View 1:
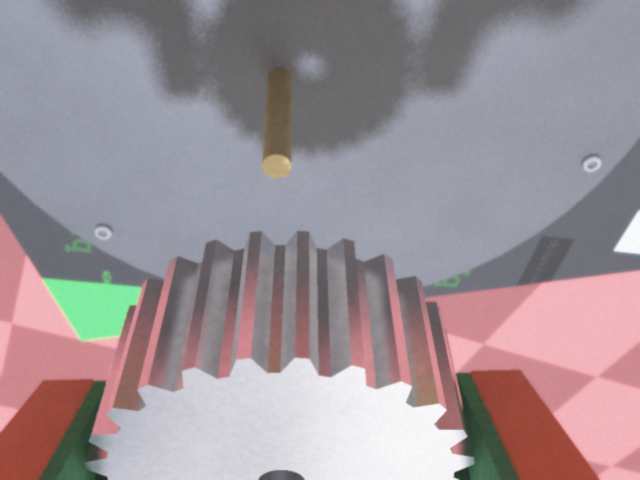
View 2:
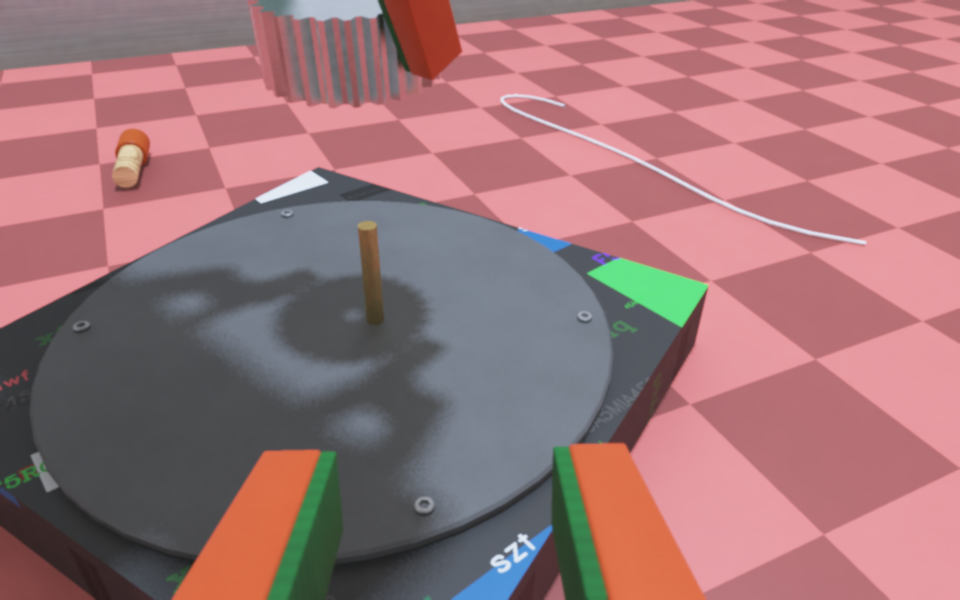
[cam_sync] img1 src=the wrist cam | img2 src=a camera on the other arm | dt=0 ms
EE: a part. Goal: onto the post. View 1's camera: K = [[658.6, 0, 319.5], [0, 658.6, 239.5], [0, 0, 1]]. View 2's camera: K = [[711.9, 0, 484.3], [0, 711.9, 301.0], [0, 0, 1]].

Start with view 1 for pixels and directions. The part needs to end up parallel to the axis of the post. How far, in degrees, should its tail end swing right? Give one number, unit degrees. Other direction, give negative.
0.9
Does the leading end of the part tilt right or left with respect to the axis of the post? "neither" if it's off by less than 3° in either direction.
neither
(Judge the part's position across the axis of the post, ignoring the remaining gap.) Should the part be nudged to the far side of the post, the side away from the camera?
No
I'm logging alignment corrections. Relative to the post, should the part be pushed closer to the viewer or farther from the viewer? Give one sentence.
It should be pushed closer to the viewer.
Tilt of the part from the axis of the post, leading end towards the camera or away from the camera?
away
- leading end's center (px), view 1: [286, 354]
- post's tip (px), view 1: [276, 166]
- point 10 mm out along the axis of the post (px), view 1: [275, 199]
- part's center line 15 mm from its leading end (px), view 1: [282, 447]
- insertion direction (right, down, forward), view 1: [-0.03, -0.67, 0.74]
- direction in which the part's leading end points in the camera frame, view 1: [-0.01, -0.64, 0.77]
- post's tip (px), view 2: [367, 225]
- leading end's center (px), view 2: [354, 74]
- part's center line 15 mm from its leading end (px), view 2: [347, 13]
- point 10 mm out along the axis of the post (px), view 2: [364, 194]
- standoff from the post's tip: 42.9 mm
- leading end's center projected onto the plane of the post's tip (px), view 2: [366, 220]
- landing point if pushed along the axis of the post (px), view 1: [288, 174]
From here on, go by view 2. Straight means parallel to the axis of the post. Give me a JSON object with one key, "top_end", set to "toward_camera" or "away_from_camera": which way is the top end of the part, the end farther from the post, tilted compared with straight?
{"top_end": "toward_camera"}
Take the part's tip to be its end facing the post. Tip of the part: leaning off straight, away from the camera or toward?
Away
